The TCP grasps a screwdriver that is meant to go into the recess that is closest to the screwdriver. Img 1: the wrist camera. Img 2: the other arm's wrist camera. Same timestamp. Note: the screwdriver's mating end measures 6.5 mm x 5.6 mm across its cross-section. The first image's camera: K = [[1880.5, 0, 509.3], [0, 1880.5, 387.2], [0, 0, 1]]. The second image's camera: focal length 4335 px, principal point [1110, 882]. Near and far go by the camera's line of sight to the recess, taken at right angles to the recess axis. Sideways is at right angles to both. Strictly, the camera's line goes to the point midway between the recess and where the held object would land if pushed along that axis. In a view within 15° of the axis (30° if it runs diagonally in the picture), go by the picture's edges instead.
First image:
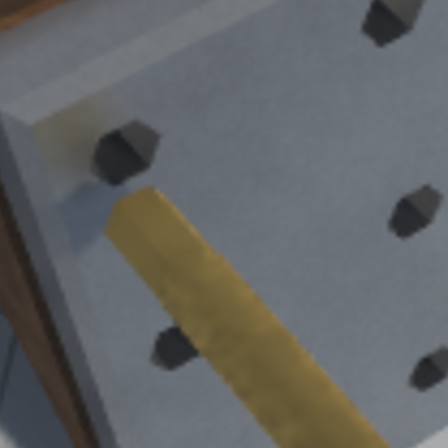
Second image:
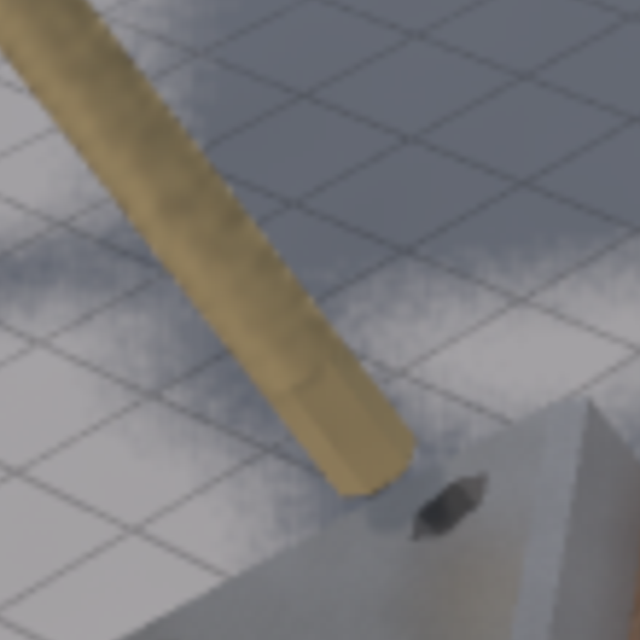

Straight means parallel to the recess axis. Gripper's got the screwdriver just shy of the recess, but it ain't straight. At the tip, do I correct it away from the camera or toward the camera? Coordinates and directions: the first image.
Toward

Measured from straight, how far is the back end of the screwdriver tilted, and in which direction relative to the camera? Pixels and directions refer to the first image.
3°, toward the camera

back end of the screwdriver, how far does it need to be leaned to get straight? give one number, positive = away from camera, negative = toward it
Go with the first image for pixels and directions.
+3°

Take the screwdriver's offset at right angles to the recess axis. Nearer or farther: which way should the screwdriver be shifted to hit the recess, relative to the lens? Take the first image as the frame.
Nearer

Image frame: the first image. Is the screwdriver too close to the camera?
No.

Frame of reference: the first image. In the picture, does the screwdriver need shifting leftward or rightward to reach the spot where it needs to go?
It needs shifting rightward.
